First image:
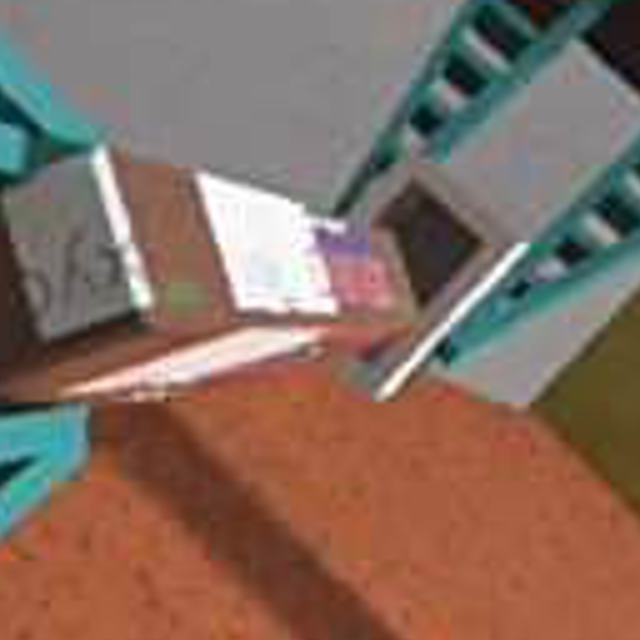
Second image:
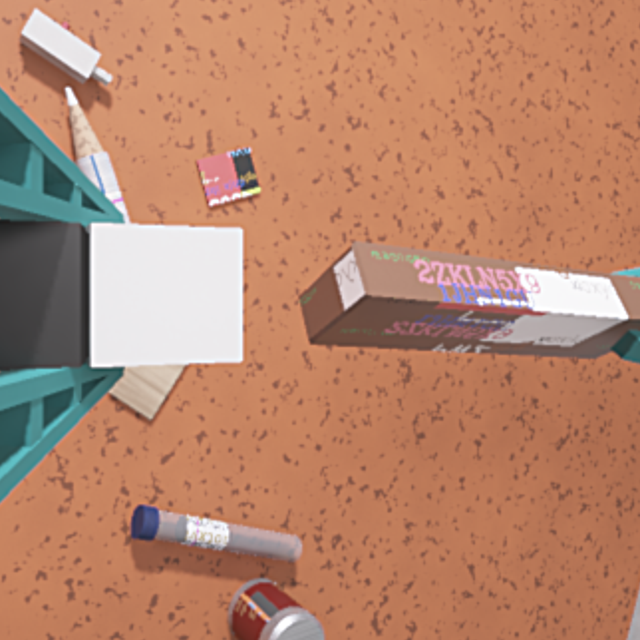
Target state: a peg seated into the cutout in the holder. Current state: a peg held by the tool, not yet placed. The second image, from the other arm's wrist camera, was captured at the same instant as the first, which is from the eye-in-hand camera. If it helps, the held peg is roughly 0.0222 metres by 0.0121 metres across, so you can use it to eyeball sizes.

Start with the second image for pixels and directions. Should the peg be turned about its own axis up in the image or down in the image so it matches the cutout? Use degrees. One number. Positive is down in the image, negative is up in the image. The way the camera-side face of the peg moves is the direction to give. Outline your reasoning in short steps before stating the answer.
Across its leading end, its midline runs from (322, 272) to (334, 318)
Matched to the cutout, that would run from (330, 269) to (327, 321)
So it's rolled about 29° up in the image
Answer: +29
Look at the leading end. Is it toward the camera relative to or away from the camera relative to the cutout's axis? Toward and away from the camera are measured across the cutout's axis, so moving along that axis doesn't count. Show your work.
Leading end at (328, 295), cutout at (207, 295)
Gap along the axis ≈ 29.0 mm
Pushed straight in, it lands at (194, 295)
Its miss has a component of 13.1 px away from the camera
Scale that way ≈ 1.87 px/mm
Offset = 13.1 / 1.87 = 7.0 mm
Answer: Away
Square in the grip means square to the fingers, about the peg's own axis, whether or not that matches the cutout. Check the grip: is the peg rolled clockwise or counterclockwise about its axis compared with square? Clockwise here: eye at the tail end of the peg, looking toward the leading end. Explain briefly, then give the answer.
Across its leading end, its midline runs from (322, 272) to (334, 318)
Square in the fingers, that would run from (318, 278) to (339, 313)
So it's rolled about 20° counterclockwise
Answer: Counterclockwise
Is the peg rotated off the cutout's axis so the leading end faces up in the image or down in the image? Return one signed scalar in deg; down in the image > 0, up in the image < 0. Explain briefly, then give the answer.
Leading end at (328, 295)
50 mm back along its center line: (508, 310)
If it were straight, that would be at (516, 295)
The difference has a component of 15.6 px down in the image
At about 4.3 px/mm, that's 15.6 / 4.3 = 3.6 mm
Its tail end leans asin(3.6 / 50) = 4° that way, so its leading end points up in the image
Answer: -4
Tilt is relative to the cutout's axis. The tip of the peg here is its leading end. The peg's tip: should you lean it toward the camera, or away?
away
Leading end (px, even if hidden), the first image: (323, 310)
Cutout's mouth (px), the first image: (391, 272)
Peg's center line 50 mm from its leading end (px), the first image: (187, 304)
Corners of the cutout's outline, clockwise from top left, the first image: (413, 176), (486, 243), (369, 368), (298, 301)
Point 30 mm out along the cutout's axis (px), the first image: (362, 268)
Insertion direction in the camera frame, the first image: [0.18, 0.00, 0.98]
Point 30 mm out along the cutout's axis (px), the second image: (352, 295)
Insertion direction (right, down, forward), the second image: [-0.94, 0.00, -0.33]
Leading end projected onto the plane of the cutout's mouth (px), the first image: (357, 309)
